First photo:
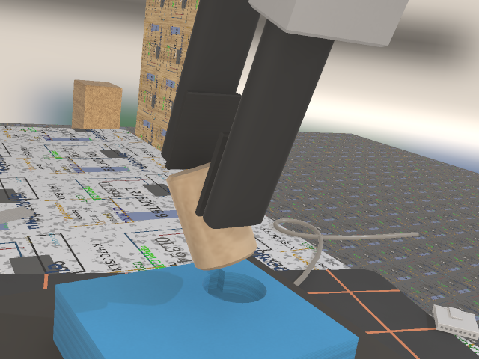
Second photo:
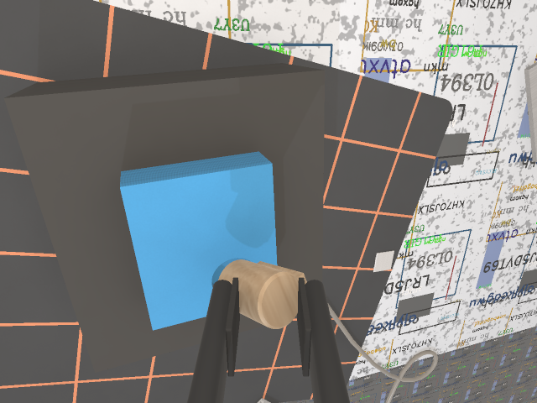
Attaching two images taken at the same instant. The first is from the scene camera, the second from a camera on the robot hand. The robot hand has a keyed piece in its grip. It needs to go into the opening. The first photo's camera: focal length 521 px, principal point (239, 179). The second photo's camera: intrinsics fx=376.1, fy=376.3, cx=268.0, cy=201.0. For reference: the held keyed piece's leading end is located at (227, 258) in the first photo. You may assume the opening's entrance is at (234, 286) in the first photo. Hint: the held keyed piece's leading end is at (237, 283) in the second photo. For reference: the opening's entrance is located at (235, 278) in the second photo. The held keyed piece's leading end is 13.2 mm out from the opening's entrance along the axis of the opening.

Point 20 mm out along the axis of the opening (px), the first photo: (241, 237)
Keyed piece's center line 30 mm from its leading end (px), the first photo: (201, 179)
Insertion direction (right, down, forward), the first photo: [-0.13, 0.96, 0.26]
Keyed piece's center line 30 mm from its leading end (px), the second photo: (276, 298)
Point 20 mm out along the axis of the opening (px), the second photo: (245, 301)
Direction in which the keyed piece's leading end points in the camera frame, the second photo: [-0.61, -0.04, 0.80]
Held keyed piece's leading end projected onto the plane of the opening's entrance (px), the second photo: (231, 268)
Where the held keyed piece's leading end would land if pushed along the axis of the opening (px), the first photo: (222, 291)

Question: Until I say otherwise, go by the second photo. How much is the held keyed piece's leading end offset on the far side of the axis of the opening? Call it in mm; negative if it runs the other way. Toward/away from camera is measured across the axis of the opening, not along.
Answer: -7

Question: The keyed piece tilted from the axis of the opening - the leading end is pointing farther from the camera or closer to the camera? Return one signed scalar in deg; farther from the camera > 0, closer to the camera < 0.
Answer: 11

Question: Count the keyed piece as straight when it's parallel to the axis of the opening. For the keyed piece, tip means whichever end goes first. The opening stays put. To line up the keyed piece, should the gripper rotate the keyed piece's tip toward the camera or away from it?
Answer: Rotate the tip 11° toward the camera.

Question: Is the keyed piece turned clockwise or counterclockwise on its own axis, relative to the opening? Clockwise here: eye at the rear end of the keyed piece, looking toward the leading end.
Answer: Counterclockwise

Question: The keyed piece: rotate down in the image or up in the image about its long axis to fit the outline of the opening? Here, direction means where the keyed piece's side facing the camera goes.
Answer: Up

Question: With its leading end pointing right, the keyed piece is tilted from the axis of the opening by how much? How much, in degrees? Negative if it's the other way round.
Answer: -24

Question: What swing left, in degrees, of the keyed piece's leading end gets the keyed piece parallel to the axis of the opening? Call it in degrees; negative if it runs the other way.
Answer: -24

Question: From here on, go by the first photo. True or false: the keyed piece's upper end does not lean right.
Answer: true

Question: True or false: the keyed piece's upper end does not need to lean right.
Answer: false
